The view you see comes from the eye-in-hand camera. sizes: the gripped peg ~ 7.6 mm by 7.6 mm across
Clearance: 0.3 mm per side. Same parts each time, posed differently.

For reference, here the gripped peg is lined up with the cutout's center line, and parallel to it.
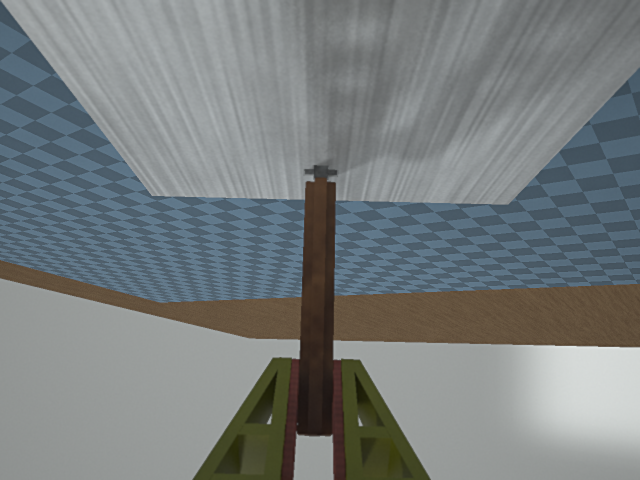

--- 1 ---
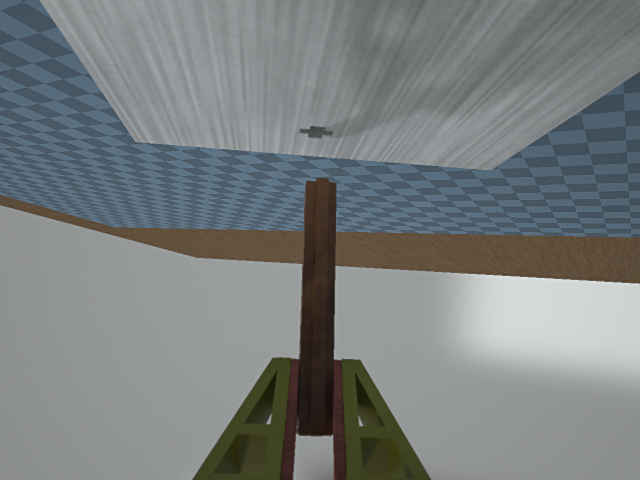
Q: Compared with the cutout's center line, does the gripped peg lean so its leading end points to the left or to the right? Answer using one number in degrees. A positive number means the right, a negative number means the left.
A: -1
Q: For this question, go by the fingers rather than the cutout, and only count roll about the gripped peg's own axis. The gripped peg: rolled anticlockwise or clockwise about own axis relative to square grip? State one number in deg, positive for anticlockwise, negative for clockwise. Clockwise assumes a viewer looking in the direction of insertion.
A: -8
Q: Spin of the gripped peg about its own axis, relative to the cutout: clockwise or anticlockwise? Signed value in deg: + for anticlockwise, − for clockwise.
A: -2
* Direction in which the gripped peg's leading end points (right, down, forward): [0.02, -0.95, 0.30]

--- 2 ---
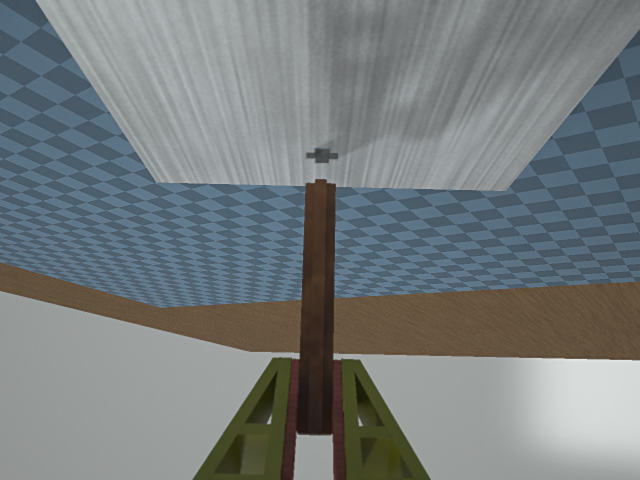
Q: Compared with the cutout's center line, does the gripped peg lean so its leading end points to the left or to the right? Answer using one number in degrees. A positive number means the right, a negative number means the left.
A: 0
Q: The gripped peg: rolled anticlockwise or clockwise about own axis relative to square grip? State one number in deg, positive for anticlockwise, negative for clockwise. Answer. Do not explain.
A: 0
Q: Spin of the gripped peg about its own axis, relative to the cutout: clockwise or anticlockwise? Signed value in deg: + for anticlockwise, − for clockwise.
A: 0
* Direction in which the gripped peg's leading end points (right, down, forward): [0.02, -0.95, 0.33]

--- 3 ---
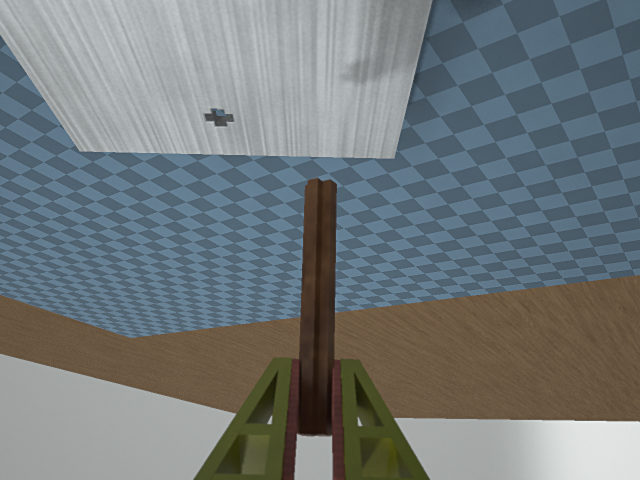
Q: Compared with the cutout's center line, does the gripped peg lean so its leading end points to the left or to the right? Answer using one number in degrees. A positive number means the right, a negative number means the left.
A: -1
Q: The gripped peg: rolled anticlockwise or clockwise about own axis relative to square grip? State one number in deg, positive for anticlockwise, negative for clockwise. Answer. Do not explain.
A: 32
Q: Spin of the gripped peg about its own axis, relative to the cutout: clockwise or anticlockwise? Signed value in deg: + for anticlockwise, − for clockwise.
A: 32
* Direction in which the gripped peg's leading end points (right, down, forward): [0.02, -0.95, 0.30]

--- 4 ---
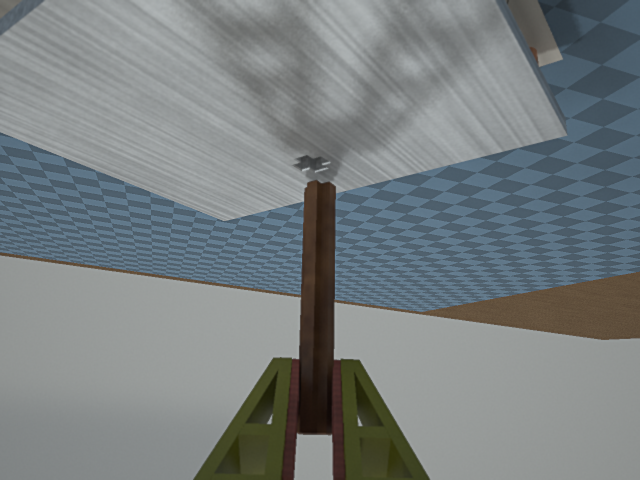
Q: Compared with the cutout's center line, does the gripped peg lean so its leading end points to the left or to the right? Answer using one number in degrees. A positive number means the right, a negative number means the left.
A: 0
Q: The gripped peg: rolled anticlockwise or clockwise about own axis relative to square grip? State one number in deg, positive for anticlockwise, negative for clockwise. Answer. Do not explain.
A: 32
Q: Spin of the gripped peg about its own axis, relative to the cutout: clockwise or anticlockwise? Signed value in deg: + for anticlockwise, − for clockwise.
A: -4
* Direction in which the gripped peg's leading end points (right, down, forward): [0.02, -0.94, 0.34]
